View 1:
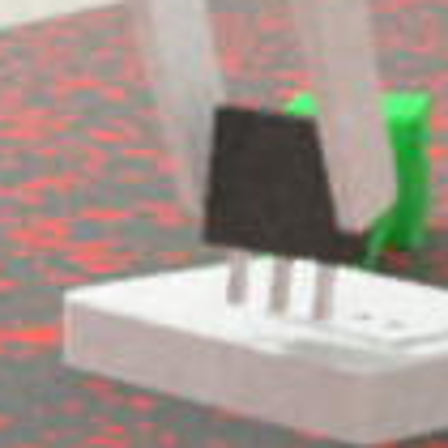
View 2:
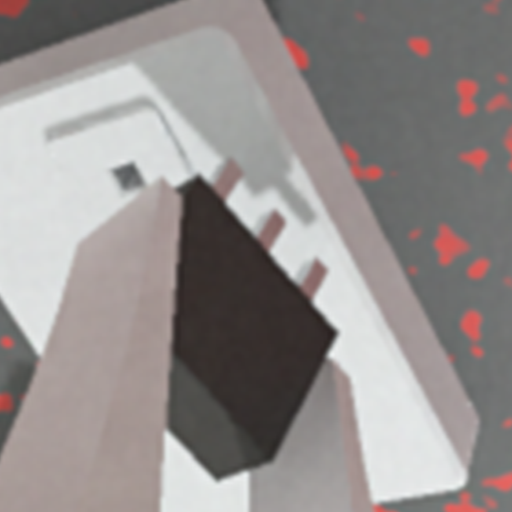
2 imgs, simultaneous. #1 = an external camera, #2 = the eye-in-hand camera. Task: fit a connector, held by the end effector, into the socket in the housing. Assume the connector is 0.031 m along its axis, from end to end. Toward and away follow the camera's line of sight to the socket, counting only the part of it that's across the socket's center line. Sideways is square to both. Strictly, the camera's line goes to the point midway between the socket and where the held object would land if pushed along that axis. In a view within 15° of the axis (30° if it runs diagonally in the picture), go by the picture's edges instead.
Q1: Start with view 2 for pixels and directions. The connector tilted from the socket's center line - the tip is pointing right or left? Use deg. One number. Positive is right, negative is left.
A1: 5
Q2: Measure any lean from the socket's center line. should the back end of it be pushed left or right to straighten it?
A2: right
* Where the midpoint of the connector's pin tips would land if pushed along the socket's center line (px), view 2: (280, 205)
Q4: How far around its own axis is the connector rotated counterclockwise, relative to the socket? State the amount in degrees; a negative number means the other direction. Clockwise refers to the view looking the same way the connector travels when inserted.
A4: 15
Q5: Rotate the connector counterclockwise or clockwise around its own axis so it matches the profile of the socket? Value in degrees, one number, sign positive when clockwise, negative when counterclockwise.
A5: 15
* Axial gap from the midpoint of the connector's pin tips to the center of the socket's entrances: 2.7 mm
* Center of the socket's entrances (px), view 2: (157, 229)
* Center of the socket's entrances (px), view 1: (362, 316)
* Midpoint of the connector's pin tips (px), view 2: (274, 218)
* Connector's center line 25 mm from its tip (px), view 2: (190, 356)
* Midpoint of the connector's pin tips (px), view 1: (277, 312)
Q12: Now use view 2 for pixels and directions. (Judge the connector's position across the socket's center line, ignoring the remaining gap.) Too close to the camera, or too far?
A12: Too close.
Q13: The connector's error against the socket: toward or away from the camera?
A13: Toward
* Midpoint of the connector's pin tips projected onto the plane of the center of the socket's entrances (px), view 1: (277, 330)
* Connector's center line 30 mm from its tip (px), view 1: (297, 120)
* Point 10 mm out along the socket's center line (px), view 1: (363, 254)
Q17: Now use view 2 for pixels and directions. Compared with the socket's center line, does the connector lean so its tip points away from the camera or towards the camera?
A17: Towards
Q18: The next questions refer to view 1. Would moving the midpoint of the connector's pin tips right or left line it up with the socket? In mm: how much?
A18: Right, 13.3 mm
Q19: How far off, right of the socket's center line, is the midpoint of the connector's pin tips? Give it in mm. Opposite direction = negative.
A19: -13.3
